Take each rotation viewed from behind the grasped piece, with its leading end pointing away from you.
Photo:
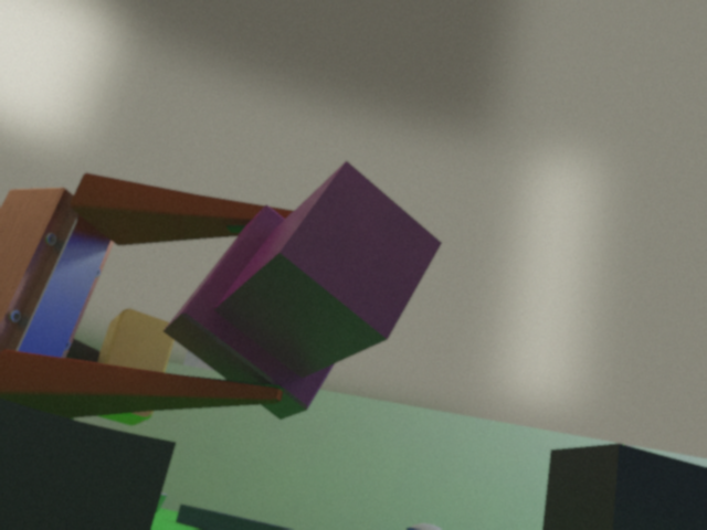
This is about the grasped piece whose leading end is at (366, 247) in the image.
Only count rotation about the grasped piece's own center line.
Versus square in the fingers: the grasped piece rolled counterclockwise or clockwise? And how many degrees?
counterclockwise, 18°
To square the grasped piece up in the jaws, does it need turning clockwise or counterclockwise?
clockwise
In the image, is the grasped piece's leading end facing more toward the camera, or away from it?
toward
